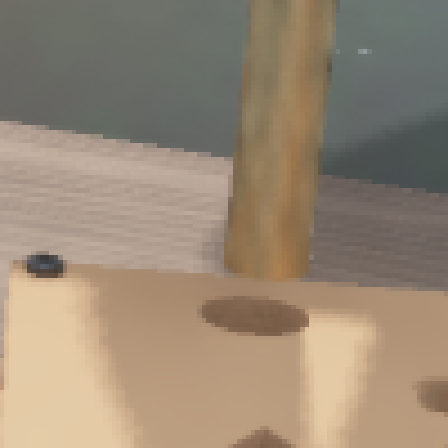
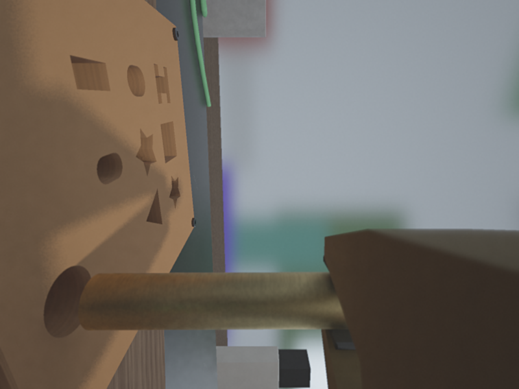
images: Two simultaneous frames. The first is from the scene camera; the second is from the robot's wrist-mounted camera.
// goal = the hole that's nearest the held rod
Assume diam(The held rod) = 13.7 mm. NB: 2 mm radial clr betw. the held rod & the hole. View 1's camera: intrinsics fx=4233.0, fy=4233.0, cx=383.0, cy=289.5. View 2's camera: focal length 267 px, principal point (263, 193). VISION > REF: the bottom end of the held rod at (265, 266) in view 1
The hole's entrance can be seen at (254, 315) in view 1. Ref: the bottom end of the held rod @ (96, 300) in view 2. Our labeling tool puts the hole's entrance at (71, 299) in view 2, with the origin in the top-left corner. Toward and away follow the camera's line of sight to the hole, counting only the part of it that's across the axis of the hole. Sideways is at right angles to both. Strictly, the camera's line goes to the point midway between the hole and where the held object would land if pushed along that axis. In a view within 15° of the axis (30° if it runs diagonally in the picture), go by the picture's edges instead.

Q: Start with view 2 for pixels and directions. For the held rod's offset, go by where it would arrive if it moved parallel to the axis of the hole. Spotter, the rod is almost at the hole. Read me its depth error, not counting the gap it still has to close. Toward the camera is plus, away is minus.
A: +1.8 mm
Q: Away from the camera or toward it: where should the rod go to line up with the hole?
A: Away from it
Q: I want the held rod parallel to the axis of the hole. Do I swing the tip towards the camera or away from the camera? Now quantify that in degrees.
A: 0°
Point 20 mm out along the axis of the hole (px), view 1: (266, 196)
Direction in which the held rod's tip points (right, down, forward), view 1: [-0.11, 0.94, 0.33]
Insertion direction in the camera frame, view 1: [-0.10, 0.94, 0.33]
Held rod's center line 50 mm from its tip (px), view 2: (290, 299)
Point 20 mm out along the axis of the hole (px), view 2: (146, 299)
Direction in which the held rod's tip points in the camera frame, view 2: [-1.00, 0.01, 0.00]
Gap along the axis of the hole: 7.9 mm
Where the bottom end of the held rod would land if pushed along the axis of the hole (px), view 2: (66, 300)
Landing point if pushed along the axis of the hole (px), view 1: (261, 313)
